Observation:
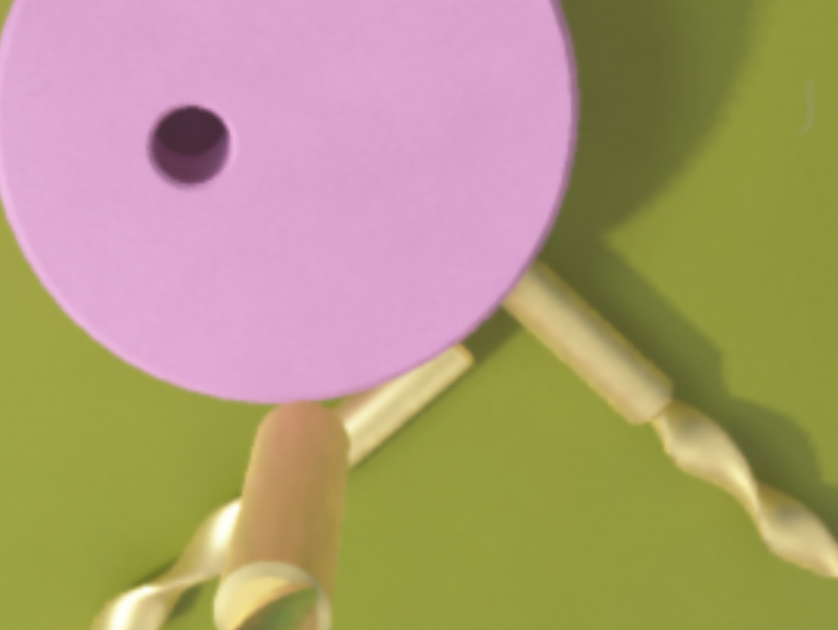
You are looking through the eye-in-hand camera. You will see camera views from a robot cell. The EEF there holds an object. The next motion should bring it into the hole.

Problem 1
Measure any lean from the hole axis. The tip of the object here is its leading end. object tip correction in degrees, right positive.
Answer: -9.1

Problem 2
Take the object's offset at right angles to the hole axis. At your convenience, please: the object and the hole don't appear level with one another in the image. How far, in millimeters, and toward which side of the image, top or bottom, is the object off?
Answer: Toward the bottom, 15.5 mm

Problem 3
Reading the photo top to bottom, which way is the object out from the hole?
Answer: Toward the bottom

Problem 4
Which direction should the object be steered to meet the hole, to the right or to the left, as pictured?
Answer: It should be steered to the left.
